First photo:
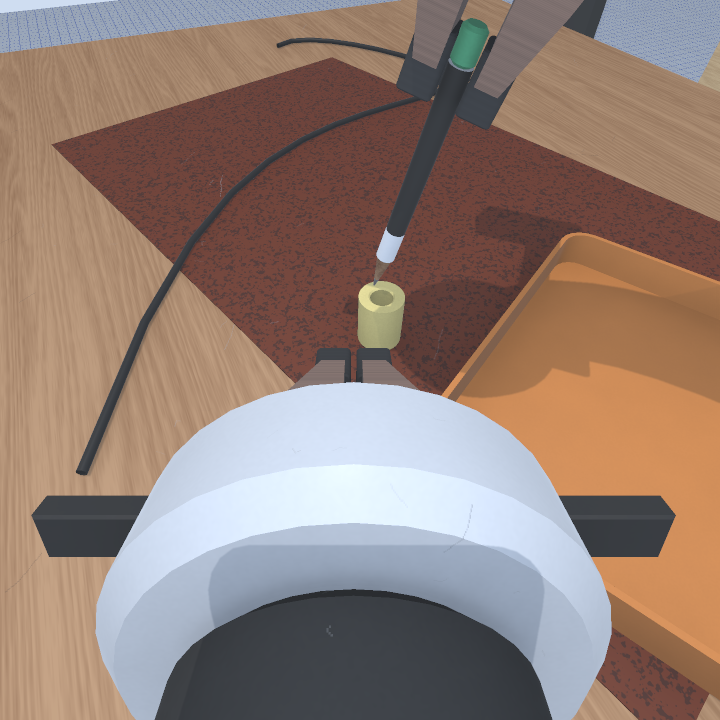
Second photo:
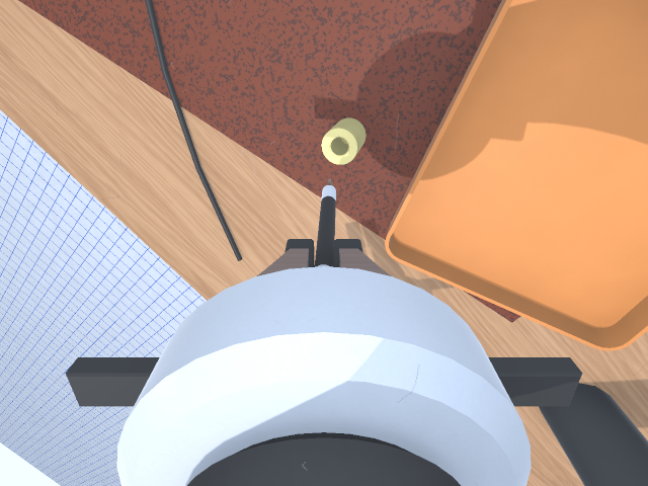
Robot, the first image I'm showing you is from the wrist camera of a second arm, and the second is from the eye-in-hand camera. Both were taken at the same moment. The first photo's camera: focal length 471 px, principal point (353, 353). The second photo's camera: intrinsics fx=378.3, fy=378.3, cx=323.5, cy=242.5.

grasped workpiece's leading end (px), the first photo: (374, 284)
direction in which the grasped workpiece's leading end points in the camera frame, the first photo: [-0.23, 0.55, 0.80]
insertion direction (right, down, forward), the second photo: [0.28, -0.49, 0.82]
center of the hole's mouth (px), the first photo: (381, 296)
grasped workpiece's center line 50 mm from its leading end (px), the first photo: (413, 184)
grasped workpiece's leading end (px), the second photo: (330, 179)
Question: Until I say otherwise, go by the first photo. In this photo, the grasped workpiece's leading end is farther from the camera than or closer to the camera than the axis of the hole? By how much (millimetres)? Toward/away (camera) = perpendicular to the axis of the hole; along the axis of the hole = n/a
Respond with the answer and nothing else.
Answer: closer, 12.6 mm
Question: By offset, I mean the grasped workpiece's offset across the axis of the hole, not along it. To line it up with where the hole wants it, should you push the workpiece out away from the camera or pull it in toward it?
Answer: Push out
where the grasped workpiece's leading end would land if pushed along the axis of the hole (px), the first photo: (372, 315)
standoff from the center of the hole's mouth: 18.1 mm
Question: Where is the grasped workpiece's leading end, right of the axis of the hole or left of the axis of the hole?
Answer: left
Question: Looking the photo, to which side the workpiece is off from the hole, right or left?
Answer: Left
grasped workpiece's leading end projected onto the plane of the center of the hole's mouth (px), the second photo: (337, 168)
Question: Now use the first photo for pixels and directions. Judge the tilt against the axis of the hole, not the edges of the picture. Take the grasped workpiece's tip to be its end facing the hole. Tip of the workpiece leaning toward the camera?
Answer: No
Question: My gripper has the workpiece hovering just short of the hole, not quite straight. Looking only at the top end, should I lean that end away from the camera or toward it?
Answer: Away from the camera.
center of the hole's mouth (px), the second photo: (339, 146)
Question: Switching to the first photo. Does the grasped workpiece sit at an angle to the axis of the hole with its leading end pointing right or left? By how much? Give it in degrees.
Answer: left, 13.1 deg
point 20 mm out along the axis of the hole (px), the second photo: (330, 157)
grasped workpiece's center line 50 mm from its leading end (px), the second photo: (327, 222)
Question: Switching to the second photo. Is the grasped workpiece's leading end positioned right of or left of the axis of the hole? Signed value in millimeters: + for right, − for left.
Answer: -0.6
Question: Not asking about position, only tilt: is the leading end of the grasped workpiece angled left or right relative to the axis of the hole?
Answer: left
